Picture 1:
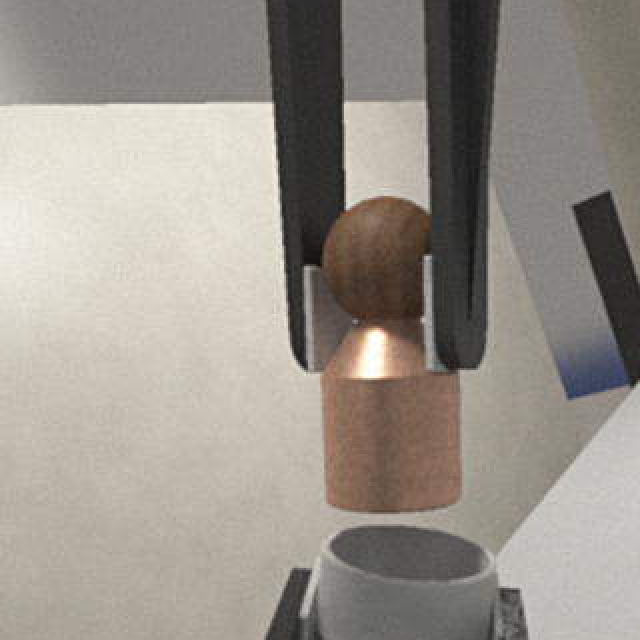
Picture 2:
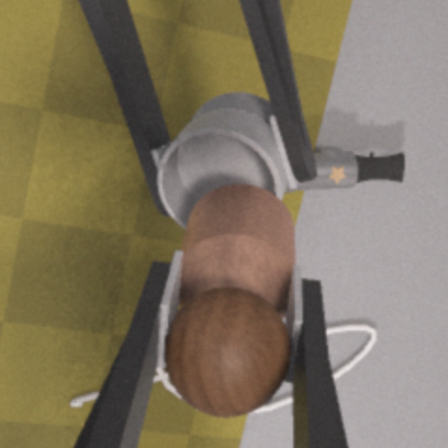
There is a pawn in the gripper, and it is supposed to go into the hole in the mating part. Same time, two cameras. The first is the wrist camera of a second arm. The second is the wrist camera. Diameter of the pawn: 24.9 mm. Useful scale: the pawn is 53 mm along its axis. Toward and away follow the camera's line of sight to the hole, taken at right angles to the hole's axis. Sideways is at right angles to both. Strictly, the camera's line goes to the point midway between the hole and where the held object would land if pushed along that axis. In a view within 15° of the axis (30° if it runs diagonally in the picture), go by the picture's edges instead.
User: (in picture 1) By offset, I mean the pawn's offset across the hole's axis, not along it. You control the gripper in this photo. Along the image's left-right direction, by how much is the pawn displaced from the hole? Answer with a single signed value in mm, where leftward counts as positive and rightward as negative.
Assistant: +4 mm
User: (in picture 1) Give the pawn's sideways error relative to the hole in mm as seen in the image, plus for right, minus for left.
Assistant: -4 mm
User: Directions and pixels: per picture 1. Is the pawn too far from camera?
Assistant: Yes
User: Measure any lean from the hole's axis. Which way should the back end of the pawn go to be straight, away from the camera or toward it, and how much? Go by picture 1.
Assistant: Toward the camera, 4 degrees.
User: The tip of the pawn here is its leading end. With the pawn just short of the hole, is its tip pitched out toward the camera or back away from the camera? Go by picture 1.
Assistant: Out toward the camera
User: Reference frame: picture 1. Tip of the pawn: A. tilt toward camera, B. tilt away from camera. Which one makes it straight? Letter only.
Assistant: B
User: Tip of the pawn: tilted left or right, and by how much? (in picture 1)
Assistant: Right by 7°
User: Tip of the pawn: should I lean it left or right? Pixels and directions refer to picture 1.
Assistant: Left.
